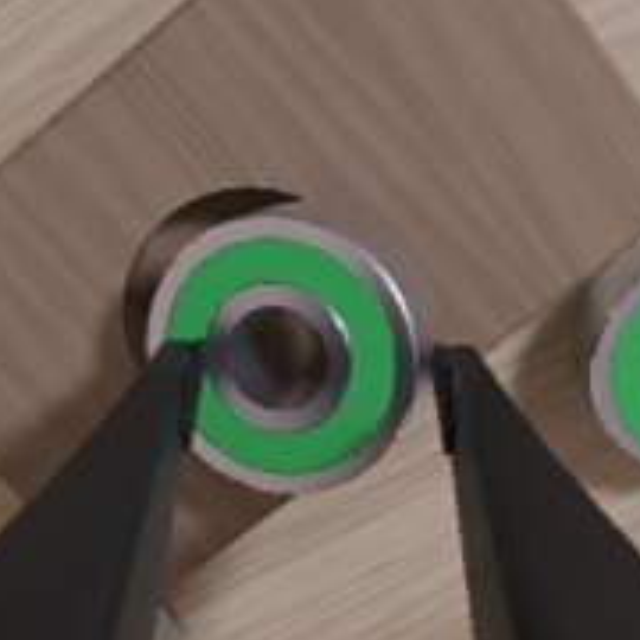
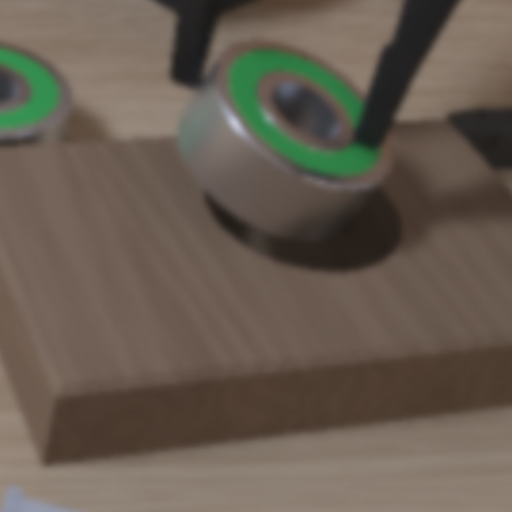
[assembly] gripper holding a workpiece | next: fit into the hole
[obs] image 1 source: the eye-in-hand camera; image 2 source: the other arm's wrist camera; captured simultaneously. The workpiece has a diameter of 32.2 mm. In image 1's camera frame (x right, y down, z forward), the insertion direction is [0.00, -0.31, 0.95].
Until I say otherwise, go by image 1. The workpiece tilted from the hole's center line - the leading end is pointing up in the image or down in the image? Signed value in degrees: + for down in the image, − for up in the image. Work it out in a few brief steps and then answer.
Leading end at (312, 333)
10 mm back along its center line: (285, 352)
If it were straight, that would be at (311, 356)
The difference has a component of 2.7 px up in the image
At about 8.42 px/mm, that's 2.7 / 8.42 = 0.3 mm
Its back end leans asin(0.3 / 10) = 2° that way, so its leading end points down in the image
Answer: 2

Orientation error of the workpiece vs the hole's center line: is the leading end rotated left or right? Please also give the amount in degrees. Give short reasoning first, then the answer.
Leading end at (312, 333)
10 mm back along its center line: (285, 352)
If it were straight, that would be at (311, 356)
The difference has a component of 26.5 px left
At about 8.76 px/mm, that's 26.5 / 8.76 = 3.0 mm
Its back end leans asin(3.0 / 10) = 17° that way, so its leading end points right
Answer: 17 deg right

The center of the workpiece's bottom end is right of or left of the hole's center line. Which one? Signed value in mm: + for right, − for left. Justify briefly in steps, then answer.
Leading end at (312, 333), hole at (251, 317)
Gap along the axis ≈ 5.5 mm
Pushed straight in, it lands at (312, 322)
Its miss has a component of 61.3 px right
Scale that way ≈ 7.87 px/mm
Offset = 61.3 / 7.87 = 7.8 mm
Answer: 7.8

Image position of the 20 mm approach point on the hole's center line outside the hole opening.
(240, 362)

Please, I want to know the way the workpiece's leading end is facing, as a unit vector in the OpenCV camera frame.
[0.30, -0.27, 0.91]

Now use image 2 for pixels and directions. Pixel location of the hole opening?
(302, 207)

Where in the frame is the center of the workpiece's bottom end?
(265, 163)

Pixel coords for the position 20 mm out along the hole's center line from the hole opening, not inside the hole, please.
(332, 107)

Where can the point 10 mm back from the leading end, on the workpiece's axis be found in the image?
(296, 122)

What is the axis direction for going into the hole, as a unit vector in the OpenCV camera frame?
[-0.11, 0.83, 0.55]

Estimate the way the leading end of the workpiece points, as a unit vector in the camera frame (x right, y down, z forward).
[-0.37, 0.68, 0.63]

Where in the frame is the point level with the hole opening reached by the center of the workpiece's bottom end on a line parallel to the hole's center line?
(258, 189)

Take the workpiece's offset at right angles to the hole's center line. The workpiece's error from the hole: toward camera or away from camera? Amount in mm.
Away from camera, 1.3 mm.

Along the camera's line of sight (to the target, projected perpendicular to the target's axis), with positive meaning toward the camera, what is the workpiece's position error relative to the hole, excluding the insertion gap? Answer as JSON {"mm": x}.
{"mm": -1.3}
